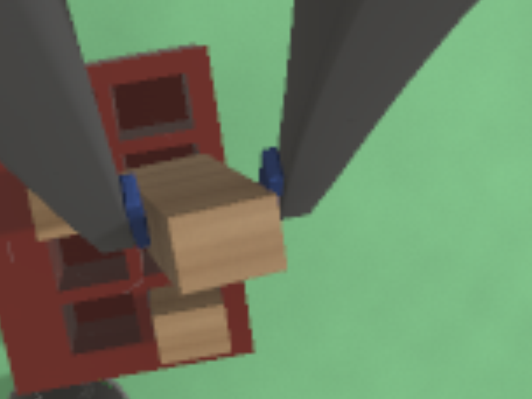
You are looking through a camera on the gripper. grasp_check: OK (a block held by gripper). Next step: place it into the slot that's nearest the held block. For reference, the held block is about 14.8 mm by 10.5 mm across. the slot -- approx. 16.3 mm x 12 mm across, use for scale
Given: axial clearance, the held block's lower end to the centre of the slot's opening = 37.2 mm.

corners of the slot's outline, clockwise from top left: x=121, y=155, x=197, y=142, x=206, y=197, x=131, y=210
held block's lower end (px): x=168, y=191
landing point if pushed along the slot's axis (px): x=161, y=161
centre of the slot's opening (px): x=164, y=176
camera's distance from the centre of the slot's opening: 19.0 cm
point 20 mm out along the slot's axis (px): x=167, y=192
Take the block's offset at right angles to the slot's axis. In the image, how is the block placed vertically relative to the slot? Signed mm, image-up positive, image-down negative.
+3.2 mm
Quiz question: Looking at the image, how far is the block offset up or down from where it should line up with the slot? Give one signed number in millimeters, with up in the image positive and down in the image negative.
+3.2 mm
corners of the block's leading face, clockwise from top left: x=120, y=171, x=204, y=152, x=214, y=211, x=132, y=230
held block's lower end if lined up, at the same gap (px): x=171, y=209
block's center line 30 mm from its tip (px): x=210, y=228
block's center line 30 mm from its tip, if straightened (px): x=176, y=228
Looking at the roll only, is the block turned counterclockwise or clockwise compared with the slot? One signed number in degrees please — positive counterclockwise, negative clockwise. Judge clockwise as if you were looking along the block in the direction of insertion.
1
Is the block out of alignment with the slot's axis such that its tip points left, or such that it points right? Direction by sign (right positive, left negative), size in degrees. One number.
-9
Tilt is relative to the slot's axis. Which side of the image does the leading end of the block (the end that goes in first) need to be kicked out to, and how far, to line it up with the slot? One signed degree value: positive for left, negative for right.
-9°
